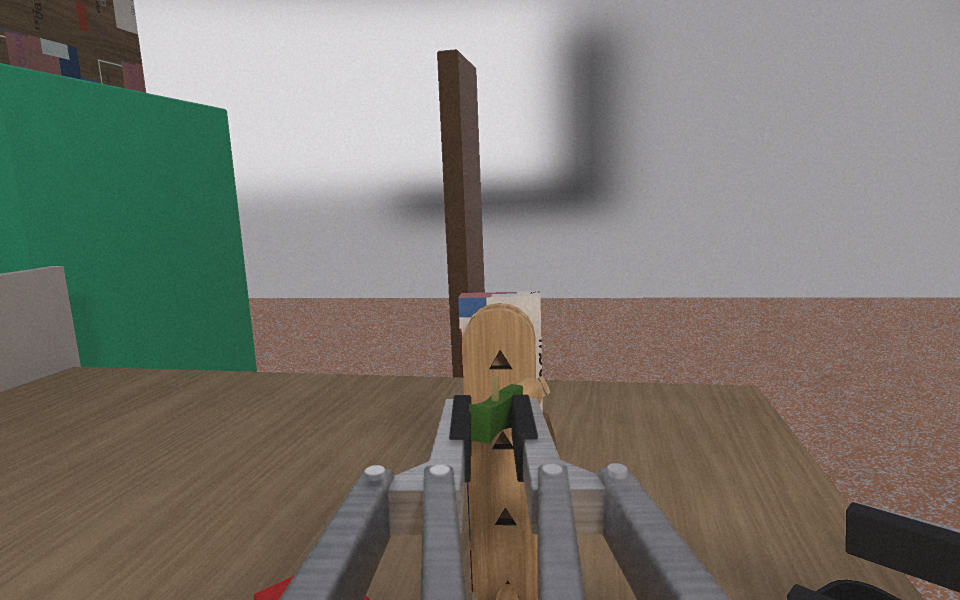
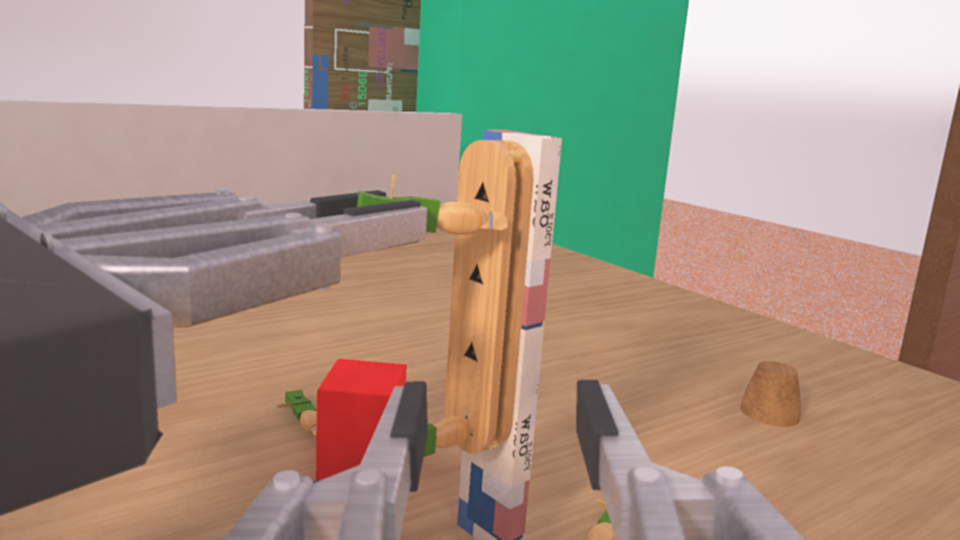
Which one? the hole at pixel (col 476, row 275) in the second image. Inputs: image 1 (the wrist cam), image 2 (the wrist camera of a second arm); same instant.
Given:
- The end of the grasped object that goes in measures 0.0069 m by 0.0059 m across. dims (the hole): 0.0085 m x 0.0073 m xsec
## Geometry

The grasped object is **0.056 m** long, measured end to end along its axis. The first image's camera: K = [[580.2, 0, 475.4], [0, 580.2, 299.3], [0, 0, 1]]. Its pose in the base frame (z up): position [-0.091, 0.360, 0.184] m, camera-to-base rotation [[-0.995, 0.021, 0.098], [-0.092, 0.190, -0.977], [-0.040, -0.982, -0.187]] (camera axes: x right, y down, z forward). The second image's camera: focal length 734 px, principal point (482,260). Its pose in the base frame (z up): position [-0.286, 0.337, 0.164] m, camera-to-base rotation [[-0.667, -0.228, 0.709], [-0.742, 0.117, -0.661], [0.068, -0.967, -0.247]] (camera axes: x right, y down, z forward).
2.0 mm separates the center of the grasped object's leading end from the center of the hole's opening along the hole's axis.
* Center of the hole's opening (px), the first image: (503,443)
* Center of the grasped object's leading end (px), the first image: (544,384)
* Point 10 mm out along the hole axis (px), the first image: (501,454)
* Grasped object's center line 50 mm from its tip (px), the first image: (488,418)
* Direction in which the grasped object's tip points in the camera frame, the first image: [0.45, -0.08, 0.89]
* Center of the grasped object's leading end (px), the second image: (506,223)
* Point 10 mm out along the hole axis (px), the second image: (457,279)
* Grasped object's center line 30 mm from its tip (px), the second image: (430,215)
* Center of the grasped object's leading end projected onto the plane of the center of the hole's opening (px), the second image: (510,223)
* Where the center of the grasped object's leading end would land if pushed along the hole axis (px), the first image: (544,382)
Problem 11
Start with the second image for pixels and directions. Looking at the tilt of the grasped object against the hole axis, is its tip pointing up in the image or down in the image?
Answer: Down
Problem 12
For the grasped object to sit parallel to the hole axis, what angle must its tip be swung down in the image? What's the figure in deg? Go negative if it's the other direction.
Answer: -12
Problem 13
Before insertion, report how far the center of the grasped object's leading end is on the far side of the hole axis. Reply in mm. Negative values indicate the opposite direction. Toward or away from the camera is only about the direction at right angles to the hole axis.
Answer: -23.6
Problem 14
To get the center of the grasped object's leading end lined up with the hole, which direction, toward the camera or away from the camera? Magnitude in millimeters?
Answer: Away, 23.6 mm
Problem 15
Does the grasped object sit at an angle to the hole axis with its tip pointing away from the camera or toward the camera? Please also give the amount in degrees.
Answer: Toward, 18°
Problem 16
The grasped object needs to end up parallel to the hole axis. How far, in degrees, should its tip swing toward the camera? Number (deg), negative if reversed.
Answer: -18
